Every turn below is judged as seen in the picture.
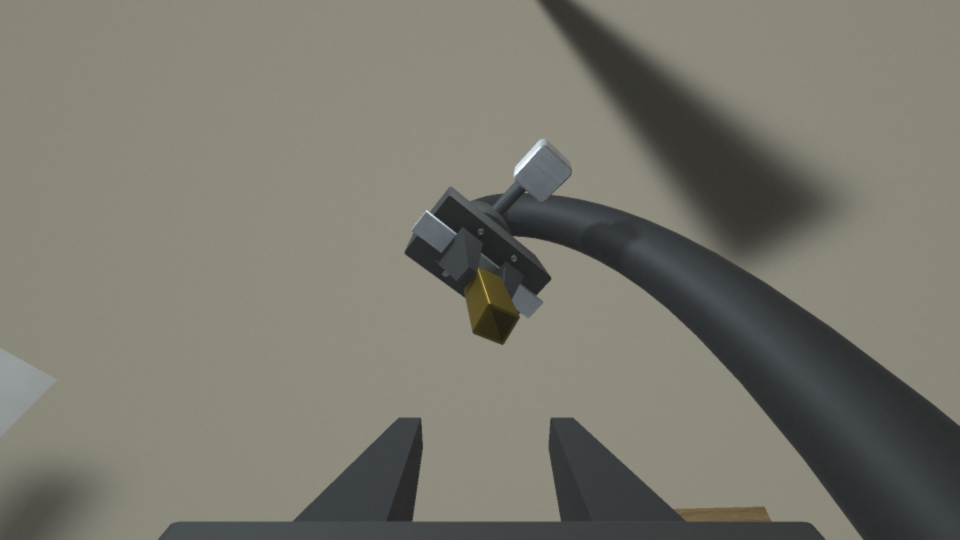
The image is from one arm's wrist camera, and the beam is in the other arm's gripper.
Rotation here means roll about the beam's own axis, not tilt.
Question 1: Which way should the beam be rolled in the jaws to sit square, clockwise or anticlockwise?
clockwise
